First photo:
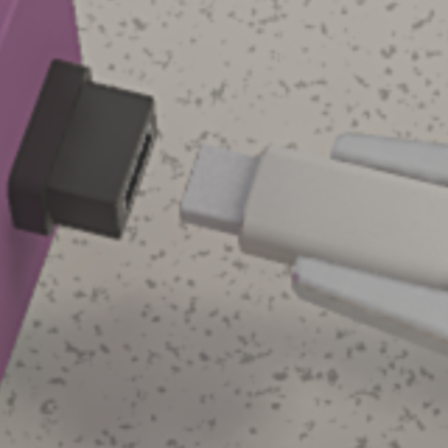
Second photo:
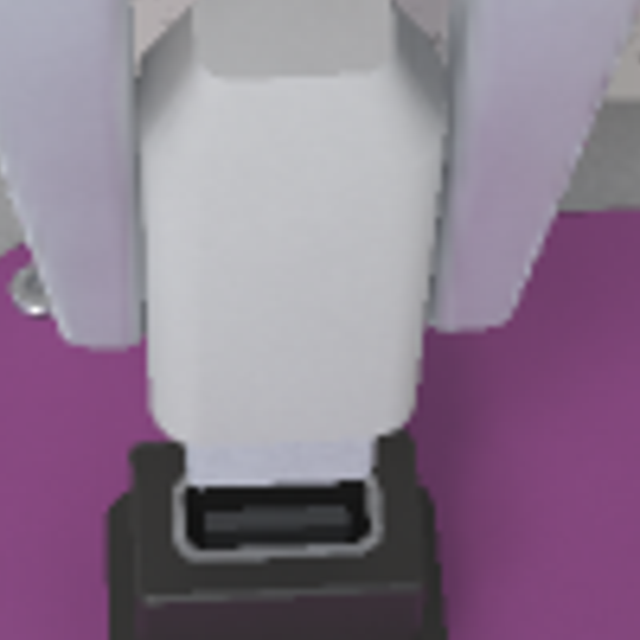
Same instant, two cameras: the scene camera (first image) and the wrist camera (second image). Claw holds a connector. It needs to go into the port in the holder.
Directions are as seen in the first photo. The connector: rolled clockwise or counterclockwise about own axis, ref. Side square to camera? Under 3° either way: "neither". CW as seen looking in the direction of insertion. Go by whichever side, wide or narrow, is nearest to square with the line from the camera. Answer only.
clockwise
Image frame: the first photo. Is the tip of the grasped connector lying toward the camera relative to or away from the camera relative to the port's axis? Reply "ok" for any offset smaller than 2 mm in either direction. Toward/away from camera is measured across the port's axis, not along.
ok
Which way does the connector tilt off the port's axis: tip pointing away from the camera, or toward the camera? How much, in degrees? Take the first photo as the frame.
0°
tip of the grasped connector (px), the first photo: (190, 182)
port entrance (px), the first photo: (137, 168)
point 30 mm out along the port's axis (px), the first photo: (333, 217)
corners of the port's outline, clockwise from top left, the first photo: (149, 125), (151, 142), (126, 212), (124, 196)
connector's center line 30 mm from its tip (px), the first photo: (387, 231)
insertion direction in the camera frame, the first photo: [-0.96, -0.23, 0.16]
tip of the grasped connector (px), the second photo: (278, 453)
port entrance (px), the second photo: (276, 512)
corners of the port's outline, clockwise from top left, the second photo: (182, 482), (365, 473), (372, 542), (186, 551)
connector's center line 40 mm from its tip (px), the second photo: (291, 86)
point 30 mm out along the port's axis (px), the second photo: (285, 272)
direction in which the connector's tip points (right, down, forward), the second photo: [0.03, 0.46, 0.89]
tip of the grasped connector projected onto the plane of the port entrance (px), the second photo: (276, 512)
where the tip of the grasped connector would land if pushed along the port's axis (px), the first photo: (137, 169)
